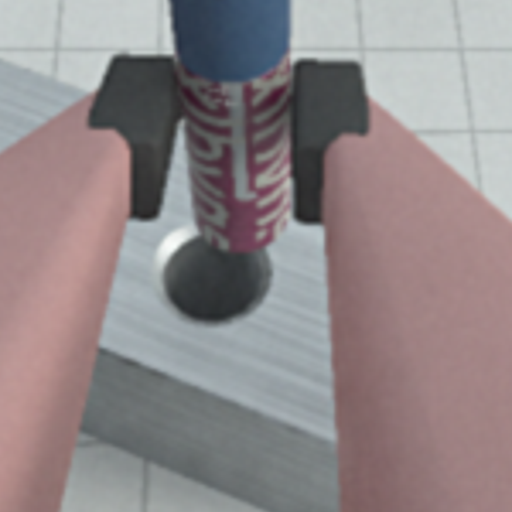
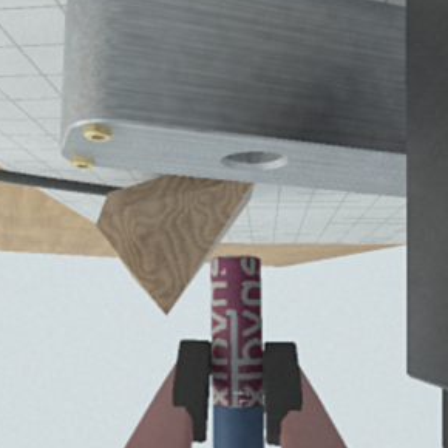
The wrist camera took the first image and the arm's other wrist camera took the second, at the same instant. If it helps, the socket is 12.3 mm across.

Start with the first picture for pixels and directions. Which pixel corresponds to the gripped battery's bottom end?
[241, 211]

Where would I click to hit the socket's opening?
[212, 272]

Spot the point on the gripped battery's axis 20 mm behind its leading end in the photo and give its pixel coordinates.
[235, 101]

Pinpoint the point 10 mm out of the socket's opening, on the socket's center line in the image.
[211, 231]

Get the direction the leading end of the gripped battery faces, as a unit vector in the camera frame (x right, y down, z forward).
[-0.02, 0.59, 0.81]

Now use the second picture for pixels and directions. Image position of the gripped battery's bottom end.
[235, 257]

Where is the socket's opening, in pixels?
[254, 161]

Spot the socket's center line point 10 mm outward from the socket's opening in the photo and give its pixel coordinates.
[253, 207]

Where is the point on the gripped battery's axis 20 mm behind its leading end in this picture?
[237, 355]

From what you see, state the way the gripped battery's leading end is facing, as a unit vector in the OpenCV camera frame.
[-0.01, -1.00, 0.07]

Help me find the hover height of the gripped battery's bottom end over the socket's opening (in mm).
21.5 mm

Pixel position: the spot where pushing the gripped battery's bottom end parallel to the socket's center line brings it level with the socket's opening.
[237, 156]

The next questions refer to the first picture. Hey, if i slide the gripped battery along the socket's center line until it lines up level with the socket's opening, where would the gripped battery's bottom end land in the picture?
[240, 302]

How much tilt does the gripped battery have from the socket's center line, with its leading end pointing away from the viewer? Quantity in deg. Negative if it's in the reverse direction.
-1

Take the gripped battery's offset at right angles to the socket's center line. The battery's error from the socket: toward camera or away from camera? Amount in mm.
Toward camera, 4.1 mm.

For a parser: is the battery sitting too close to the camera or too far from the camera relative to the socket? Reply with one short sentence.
It is too close to the camera.

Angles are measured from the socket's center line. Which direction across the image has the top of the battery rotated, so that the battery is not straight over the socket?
Left

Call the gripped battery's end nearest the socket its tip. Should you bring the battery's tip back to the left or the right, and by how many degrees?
The left, 2°

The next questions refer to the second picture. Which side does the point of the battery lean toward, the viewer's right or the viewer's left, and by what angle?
The viewer's left, 2°

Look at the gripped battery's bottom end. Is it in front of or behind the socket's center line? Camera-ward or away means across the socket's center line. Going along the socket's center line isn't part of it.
in front

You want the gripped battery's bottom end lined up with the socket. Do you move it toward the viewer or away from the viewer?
away
